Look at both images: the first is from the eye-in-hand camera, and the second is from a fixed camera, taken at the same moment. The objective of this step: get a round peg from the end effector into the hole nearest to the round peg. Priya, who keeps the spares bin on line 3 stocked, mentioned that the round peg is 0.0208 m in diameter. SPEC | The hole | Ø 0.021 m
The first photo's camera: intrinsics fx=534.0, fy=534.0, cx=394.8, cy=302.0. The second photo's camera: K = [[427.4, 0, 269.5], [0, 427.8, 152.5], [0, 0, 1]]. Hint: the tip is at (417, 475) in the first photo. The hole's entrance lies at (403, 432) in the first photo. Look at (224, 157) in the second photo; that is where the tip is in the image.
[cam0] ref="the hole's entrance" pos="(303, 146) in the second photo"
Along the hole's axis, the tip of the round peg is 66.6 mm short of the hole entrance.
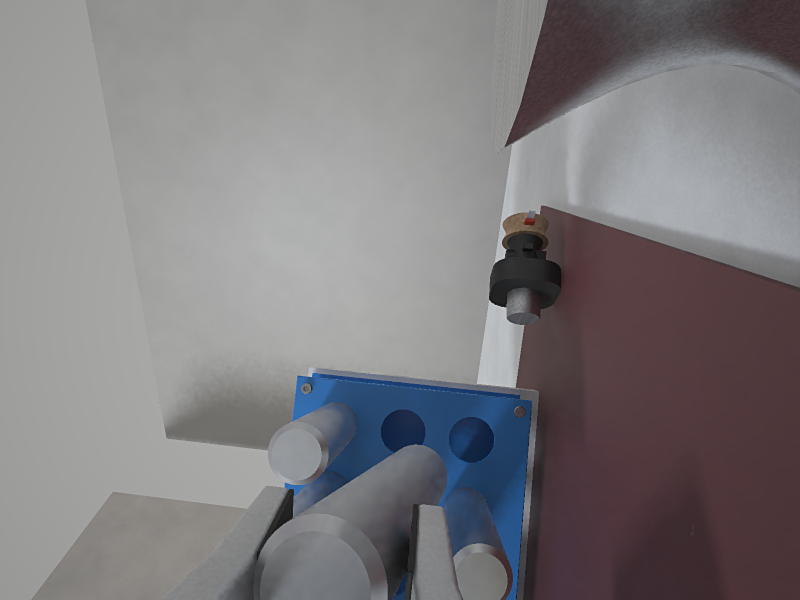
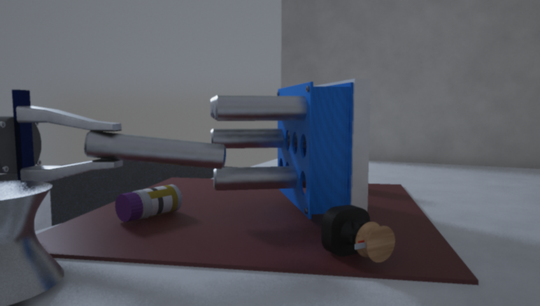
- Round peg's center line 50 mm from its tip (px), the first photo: (390, 506)
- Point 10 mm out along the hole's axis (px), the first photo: (401, 435)
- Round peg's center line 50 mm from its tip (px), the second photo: (163, 151)
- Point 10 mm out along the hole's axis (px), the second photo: (291, 146)
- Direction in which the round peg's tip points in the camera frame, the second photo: [0.97, 0.10, 0.23]
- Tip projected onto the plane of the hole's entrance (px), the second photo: (302, 155)
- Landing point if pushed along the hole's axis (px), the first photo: (420, 442)
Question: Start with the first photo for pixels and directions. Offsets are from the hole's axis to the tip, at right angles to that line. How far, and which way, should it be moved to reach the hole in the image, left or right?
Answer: 8.3 mm left
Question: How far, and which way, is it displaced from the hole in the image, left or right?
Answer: 8.3 mm right
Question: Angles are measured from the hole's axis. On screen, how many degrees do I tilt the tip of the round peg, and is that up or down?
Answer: 3.9°, up
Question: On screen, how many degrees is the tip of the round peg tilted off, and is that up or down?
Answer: 3.9°, down
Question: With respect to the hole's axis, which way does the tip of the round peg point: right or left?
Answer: Right
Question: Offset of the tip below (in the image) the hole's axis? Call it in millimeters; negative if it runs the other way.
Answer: 4.7
